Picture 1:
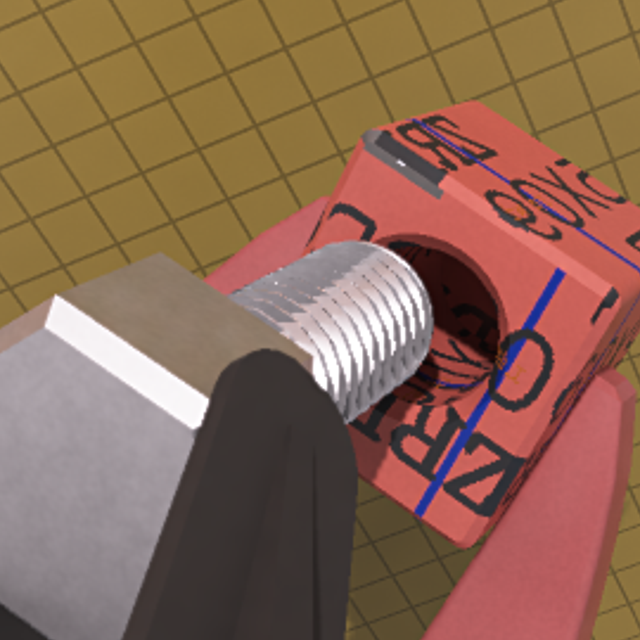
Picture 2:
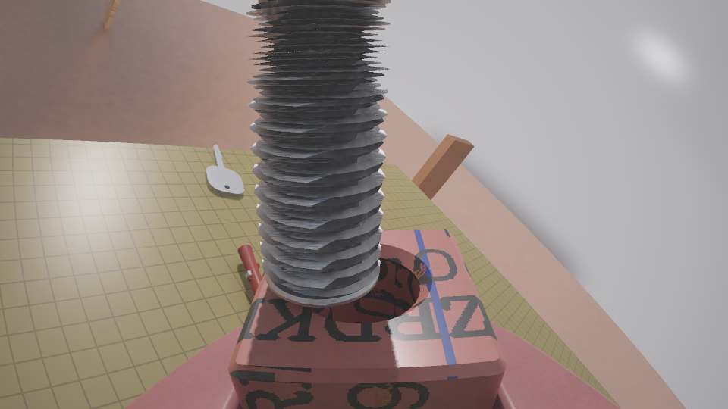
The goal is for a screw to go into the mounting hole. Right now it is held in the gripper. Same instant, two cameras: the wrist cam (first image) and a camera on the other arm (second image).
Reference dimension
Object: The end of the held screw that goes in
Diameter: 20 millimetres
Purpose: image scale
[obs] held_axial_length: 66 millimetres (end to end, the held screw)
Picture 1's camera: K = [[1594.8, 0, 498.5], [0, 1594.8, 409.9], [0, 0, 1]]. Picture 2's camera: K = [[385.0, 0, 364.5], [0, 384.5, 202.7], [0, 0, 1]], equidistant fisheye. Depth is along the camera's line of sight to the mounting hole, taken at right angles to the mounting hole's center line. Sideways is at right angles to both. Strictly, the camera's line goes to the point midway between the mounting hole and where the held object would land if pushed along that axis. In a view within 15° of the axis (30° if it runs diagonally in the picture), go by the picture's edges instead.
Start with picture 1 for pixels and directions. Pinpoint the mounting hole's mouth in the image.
[416, 331]

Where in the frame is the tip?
[364, 314]

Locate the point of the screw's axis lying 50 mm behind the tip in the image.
[157, 440]

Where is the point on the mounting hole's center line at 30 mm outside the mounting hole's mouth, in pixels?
[305, 396]

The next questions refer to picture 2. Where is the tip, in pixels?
[322, 274]

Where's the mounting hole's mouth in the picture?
[361, 276]

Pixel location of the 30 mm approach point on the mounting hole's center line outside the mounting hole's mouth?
[357, 101]

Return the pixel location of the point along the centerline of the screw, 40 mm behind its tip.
[318, 23]

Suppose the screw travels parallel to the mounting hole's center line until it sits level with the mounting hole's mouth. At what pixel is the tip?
[322, 282]

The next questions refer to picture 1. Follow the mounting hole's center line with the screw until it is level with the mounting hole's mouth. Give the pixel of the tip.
[369, 311]

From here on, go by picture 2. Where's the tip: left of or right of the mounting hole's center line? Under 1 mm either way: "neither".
left

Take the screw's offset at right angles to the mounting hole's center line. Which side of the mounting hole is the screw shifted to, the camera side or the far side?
The camera side, 1.0 mm.

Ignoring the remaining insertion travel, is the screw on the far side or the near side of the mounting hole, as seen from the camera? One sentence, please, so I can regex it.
It is on the near side.
